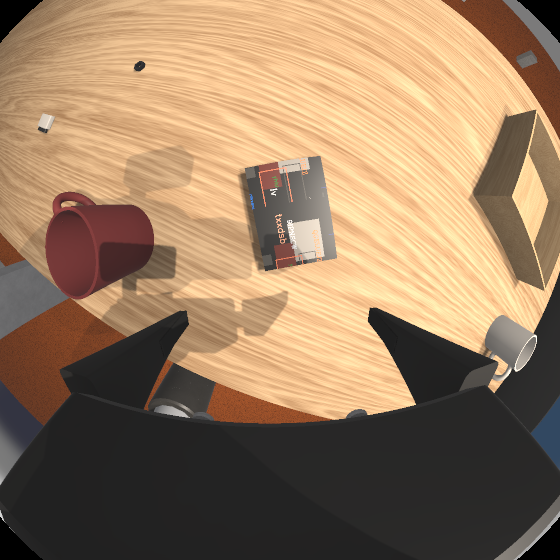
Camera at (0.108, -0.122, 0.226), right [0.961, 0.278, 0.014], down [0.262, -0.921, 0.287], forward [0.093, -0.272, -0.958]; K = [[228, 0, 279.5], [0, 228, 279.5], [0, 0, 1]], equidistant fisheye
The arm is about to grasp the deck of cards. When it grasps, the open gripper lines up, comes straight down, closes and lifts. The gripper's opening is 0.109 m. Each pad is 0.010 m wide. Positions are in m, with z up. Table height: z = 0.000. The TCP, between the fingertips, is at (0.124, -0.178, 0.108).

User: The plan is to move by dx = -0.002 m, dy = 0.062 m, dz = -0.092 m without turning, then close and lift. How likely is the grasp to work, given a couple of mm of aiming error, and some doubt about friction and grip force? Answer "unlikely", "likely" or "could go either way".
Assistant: likely
